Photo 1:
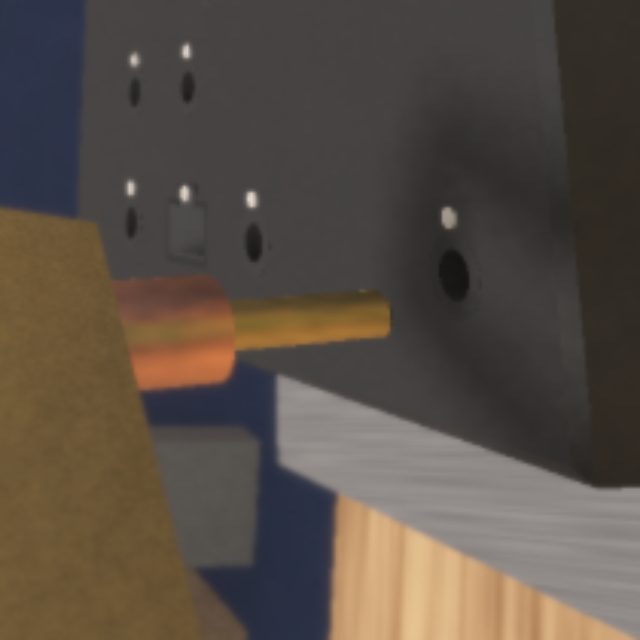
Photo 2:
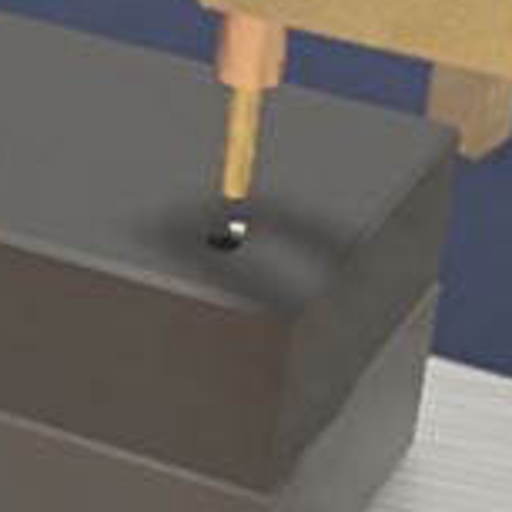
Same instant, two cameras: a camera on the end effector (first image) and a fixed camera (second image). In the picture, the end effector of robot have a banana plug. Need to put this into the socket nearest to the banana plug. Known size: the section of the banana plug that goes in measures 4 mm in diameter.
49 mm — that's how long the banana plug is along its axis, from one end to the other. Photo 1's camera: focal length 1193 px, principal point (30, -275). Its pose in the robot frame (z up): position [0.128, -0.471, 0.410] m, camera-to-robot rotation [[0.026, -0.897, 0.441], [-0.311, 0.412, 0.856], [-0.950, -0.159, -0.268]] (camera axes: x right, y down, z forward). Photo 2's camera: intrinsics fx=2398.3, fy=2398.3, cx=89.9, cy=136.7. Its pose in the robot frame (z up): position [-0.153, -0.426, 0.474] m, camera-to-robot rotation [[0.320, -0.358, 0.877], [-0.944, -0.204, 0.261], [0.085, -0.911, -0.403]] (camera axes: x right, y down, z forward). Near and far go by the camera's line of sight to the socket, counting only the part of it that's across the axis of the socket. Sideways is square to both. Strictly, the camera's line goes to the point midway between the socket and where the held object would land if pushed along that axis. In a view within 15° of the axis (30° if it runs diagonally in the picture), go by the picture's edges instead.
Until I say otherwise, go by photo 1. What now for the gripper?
Swing the banana plug's tail end 5° toward the top of the picture, pivoting on its tip. Shift the banana plug 3 mm toward the top of the picture and 1 mm further from the camera. Then slide it straight in.
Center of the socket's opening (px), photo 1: (454, 275)
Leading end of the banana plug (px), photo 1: (383, 312)
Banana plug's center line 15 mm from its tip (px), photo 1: (241, 324)
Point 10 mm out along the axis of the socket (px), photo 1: (365, 271)
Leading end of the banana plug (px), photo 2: (233, 193)
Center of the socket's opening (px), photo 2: (223, 243)
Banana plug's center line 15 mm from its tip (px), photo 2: (245, 93)
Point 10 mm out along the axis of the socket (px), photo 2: (231, 176)
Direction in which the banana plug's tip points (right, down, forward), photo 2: [-0.08, 0.87, 0.49]
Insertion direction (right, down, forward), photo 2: [-0.09, 0.91, 0.40]
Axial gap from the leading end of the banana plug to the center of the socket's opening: 9 mm
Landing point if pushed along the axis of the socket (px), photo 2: (225, 255)
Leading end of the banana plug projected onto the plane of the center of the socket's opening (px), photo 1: (467, 315)
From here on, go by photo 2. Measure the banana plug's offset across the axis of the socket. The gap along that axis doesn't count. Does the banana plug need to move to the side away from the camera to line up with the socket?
Yes
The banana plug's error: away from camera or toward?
Toward the camera.
